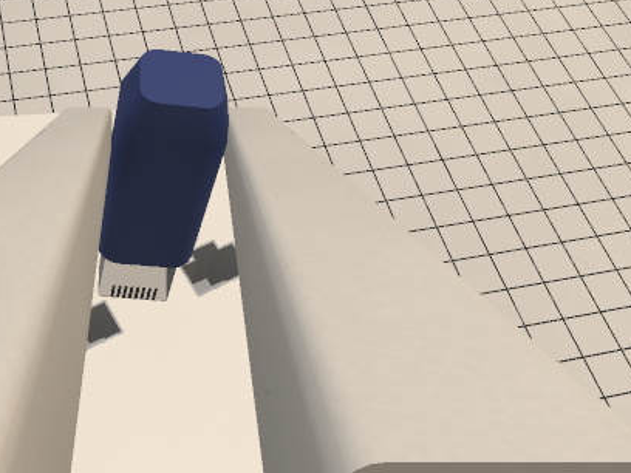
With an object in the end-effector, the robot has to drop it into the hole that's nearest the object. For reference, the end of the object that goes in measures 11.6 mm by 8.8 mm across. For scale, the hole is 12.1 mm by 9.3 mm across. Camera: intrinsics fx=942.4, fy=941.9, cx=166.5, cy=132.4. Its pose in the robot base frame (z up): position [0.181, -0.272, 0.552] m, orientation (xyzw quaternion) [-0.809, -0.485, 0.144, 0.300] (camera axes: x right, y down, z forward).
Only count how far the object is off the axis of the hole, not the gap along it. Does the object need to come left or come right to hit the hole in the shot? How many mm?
Left, 8.5 mm
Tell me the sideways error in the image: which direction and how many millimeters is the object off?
Right, 8.5 mm
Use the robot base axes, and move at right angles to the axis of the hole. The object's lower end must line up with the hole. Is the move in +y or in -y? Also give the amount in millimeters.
-y, 5.8 mm
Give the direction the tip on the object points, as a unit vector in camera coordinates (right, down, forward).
[-0.16, 0.65, 0.74]
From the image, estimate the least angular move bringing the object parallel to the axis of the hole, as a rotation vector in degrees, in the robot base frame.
[6, -1, 0]
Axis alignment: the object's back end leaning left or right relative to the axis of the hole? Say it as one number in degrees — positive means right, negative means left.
6
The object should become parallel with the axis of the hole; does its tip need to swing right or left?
Right
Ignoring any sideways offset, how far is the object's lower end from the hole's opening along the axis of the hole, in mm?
24.5 mm
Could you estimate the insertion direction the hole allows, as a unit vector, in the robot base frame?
[0.00, 0.00, -1.00]
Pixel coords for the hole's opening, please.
(84, 329)
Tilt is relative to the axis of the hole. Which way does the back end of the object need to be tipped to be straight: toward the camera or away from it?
The back end needs to be tipped toward the camera.
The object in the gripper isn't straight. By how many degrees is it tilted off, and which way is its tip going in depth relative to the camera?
2°, tip toward the camera
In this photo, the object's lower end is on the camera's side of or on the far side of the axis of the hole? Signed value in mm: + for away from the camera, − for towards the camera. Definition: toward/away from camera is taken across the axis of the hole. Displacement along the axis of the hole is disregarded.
-3.6
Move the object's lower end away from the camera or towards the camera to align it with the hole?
Away
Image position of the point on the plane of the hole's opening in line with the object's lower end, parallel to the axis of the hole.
(128, 347)
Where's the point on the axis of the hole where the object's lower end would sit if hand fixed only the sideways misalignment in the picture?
(83, 264)
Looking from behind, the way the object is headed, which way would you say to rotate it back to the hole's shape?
Counterclockwise.
